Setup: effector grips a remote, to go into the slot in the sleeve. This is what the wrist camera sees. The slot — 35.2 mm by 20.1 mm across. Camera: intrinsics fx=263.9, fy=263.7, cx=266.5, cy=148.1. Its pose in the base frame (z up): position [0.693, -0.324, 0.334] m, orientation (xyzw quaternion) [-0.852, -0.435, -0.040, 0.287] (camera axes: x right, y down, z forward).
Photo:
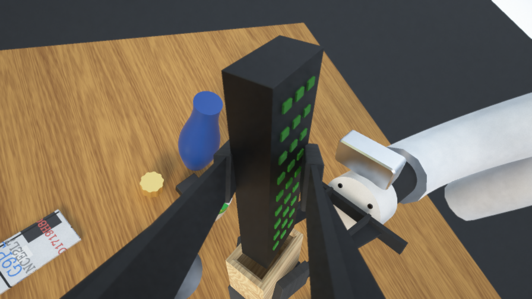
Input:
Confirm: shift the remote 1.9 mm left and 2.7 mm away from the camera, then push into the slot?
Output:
No. That move goes the wrong way. Swing the remote's tail end 2° away from the camera, pivoting on its tip. Twist it 4° clockwise, as seen from its tail end. Shift the remote 1.9 mm left and 2.7 mm toward the camera. Then slide it straight in.
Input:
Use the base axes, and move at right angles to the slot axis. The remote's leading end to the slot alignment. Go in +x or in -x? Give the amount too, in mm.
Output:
+x, 0.5 mm
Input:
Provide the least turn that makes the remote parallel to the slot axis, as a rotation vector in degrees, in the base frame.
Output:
[-1, -2, -1]
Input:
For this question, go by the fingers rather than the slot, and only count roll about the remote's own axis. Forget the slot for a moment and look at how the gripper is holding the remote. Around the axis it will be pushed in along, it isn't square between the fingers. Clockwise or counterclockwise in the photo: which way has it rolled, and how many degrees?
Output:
clockwise, 26 degrees
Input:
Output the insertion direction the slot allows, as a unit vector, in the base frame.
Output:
[0.44, 0.00, -0.90]
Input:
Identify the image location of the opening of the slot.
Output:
(266, 246)
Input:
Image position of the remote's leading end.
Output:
(269, 239)
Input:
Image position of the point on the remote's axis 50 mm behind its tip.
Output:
(271, 193)
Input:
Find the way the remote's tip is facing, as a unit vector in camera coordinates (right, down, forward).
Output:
[-0.01, 0.72, 0.69]
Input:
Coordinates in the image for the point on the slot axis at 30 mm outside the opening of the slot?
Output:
(266, 221)
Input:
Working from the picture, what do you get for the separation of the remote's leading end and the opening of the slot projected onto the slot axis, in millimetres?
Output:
4.8 mm
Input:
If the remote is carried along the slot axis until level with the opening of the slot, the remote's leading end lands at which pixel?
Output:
(269, 243)
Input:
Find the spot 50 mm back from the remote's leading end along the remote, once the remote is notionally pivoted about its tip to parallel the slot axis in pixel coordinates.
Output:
(270, 190)
